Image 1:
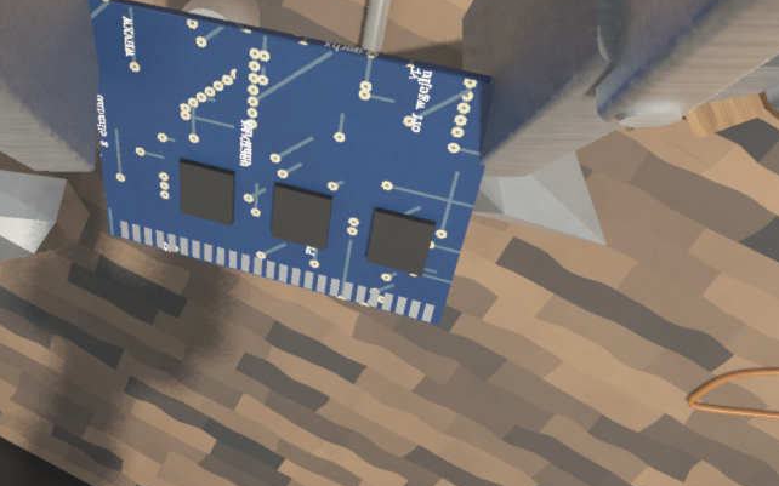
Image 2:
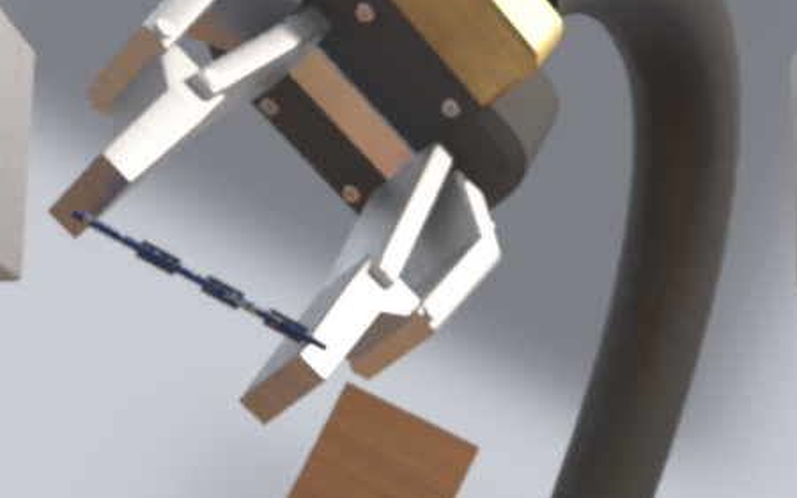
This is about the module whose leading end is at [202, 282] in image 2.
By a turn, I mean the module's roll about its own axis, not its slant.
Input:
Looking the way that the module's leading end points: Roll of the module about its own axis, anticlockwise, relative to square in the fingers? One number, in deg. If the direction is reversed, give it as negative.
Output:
-17

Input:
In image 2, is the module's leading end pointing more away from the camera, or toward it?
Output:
Toward

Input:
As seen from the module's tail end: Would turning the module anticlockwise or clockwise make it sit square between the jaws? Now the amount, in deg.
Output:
17 deg anticlockwise

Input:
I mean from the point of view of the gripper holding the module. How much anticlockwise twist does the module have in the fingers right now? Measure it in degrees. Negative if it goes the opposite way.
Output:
-17

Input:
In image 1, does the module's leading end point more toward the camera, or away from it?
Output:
Away

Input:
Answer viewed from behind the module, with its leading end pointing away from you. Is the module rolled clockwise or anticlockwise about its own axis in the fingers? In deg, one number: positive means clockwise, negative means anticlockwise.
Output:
17
